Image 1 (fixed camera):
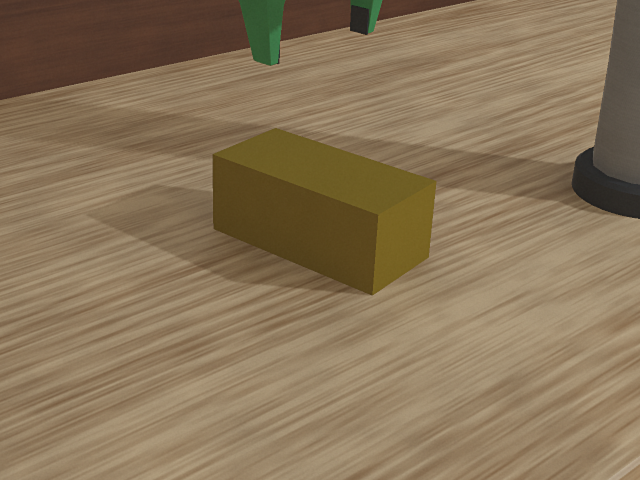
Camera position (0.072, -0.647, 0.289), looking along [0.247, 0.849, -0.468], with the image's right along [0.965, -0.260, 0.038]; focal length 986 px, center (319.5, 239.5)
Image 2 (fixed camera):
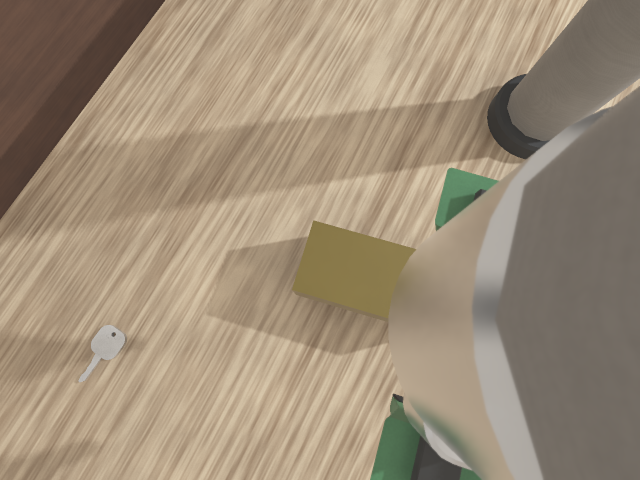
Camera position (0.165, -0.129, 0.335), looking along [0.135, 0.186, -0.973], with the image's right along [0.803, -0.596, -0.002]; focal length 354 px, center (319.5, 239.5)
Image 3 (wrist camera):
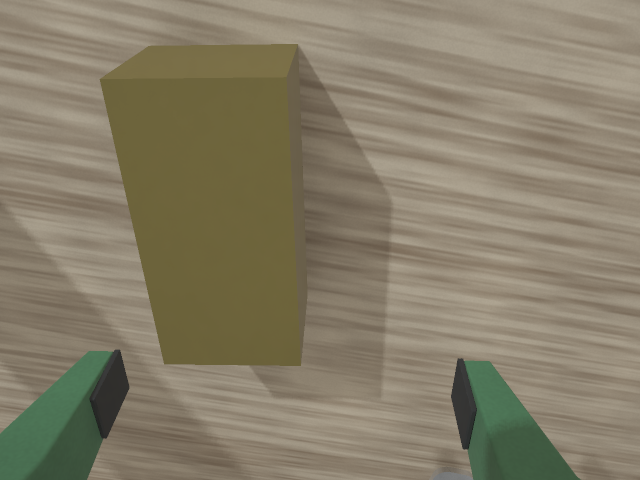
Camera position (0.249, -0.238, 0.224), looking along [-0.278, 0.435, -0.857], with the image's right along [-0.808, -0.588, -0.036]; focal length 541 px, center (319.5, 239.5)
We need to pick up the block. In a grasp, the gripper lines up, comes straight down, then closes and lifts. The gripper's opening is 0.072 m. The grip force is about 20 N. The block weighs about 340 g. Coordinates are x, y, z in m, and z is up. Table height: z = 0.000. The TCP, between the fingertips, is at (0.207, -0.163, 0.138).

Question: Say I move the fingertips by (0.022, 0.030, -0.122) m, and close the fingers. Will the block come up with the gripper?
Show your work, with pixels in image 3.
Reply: Open fingertips: (148, 180) and (316, 183)
Their height above the table: 0.016 m
Way in: clear.
The fingers overlap it by 0.036 m from their tips.
Width at the pads: 0.059 m
Once gripped, the pads press on it head-on.
Weight: about 340 g
Center of mass: (227, 211), 0.009 m horizontally from the middle of where it's gripped
The pads can hold that.
Answer: Yes.
